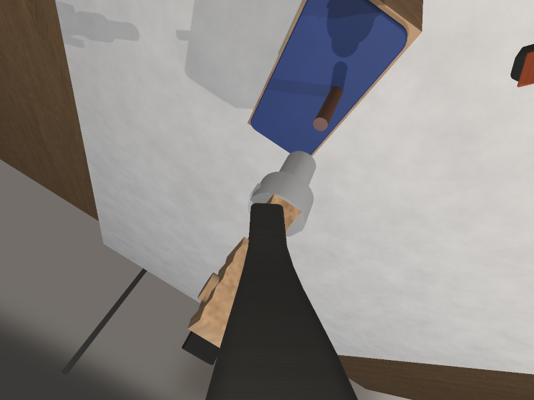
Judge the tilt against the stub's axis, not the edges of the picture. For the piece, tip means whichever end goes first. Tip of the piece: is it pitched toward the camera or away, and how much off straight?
Away, 4°
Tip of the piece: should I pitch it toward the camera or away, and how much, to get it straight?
Toward, 4°
